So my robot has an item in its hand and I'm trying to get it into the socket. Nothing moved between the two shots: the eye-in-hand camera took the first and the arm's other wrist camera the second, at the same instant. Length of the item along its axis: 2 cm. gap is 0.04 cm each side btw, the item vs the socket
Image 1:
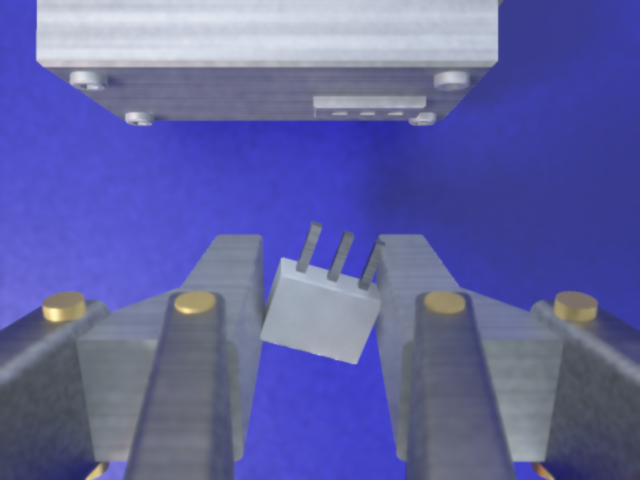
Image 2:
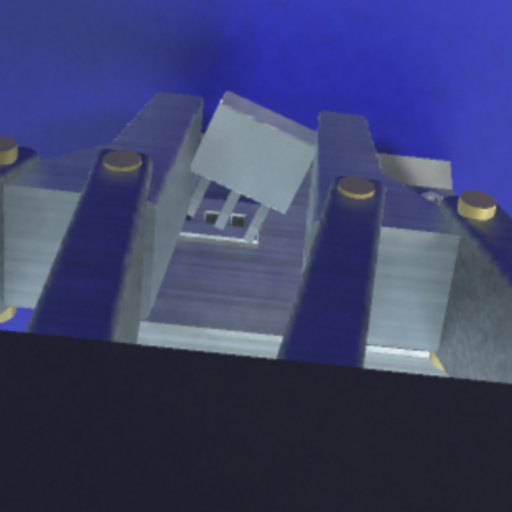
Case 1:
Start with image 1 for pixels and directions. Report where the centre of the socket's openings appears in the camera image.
[367, 113]
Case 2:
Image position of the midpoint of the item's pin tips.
[349, 233]
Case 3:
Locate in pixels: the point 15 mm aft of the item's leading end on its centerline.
[317, 315]
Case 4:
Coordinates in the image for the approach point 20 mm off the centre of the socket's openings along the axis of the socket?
[367, 224]
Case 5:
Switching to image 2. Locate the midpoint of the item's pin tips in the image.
[219, 226]
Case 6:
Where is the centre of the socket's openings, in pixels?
[211, 217]
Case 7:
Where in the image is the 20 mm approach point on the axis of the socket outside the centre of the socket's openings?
[212, 148]
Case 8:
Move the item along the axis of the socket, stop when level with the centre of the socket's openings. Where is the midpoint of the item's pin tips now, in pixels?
[217, 301]
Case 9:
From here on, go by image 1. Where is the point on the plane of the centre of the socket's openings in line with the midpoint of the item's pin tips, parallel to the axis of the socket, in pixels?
[349, 87]
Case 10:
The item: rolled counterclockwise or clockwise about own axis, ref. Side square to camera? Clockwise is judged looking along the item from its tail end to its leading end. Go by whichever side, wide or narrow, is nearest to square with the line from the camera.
clockwise
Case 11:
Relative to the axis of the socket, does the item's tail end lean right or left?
left
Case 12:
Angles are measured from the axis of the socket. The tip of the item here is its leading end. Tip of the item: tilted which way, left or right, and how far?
20° to the right
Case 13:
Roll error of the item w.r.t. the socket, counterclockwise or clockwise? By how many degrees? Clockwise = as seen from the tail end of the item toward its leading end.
clockwise, 7°
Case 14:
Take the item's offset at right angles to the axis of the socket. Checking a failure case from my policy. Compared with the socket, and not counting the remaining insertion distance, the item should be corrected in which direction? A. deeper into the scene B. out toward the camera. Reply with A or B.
A
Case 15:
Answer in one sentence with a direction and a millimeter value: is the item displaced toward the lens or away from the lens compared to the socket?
It is displaced 17.9 mm toward the lens.
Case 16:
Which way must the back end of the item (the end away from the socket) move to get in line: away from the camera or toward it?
Toward it
